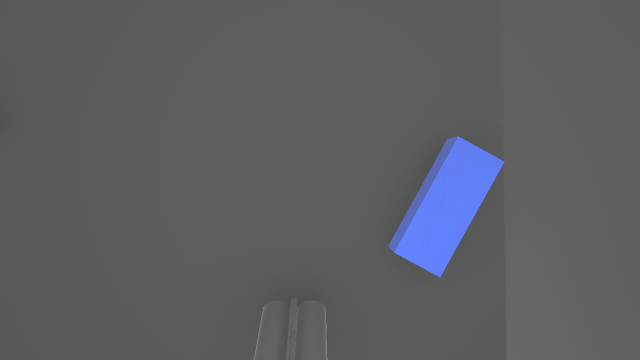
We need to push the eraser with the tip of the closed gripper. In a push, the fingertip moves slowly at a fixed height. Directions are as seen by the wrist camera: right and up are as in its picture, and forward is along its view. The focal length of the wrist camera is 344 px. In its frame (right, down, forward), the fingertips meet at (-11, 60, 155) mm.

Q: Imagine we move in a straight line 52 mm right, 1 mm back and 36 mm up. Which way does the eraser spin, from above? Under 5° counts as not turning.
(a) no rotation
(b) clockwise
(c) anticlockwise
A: a

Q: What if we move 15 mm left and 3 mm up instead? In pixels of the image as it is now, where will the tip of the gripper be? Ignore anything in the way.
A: (260, 306)
